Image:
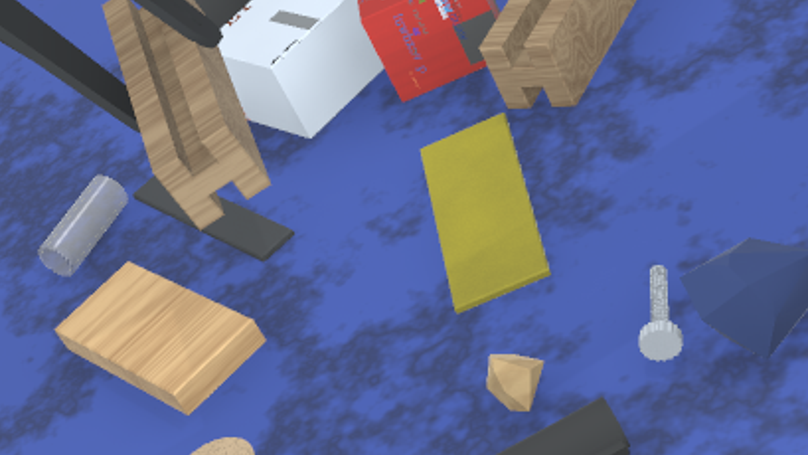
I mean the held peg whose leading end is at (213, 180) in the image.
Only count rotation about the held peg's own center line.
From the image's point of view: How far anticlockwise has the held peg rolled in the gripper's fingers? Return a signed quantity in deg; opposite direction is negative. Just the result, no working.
-26

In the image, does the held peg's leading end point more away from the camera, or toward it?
Toward
